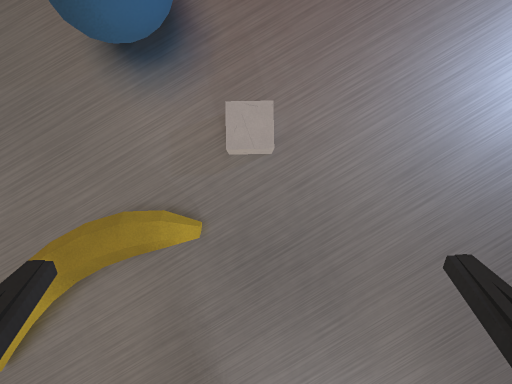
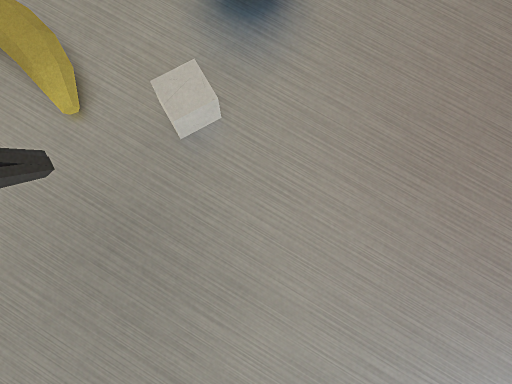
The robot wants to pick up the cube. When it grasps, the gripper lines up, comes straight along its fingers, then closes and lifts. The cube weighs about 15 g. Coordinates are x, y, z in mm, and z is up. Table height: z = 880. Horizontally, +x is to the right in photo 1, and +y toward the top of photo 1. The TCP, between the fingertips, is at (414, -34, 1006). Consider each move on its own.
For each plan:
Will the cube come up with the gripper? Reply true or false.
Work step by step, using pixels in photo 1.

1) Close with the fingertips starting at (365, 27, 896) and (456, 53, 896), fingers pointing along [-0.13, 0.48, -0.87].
Open fingertips: (161, 113) and (326, 67)
Their height above the table: 16 mm
Way in: clear.
The fingers overlap it by 12 mm from their tips.
They meet a corner or a slope.
That's too steep for friction to hold.
Answer: false

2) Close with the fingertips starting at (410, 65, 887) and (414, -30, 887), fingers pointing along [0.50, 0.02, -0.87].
Open fingertips: (244, 51) and (251, 215)
Their height above the table: 7 mm
Way in: clear.
The fingers overlap it by 22 mm from their tips.
Width at the pads: 24 mm
Once gripped, the pads press on it head-on.
Weight: about 15 g
Center of mass: (249, 129)
The pads can hold that.
Answer: true

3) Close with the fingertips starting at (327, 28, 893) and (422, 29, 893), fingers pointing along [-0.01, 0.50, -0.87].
Open fingertips: (94, 112) and (265, 111)
Their height above the table: 13 mm
Way in: a finger hits the cube at (273, 122).
Answer: false

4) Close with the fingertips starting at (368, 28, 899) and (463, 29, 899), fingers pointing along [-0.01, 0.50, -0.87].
Open fingertips: (165, 111) and (340, 109)
Their height above the table: 19 mm
Way in: clear.
The fingers overlap it by 8 mm from their tips.
Width at the pads: 25 mm
Once gripped, the pads press on it head-on.
Weight: about 15 g
Center of mass: (249, 129)
The pads can hold that.
Answer: true

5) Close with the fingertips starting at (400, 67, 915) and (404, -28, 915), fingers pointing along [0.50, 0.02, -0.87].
Open fingertips: (223, 25) and (231, 216)
Their height above the table: 35 mm
Way in: clear.
Between the pads: nothing. They close 10 mm short of it.
Answer: false

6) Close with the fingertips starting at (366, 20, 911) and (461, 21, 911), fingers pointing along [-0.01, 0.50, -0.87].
Open fingertips: (156, 120) and (342, 119)
Their height above the table: 31 mm
Way in: clear.
Between the pads: nothing. They close 6 mm short of it.
Answer: false
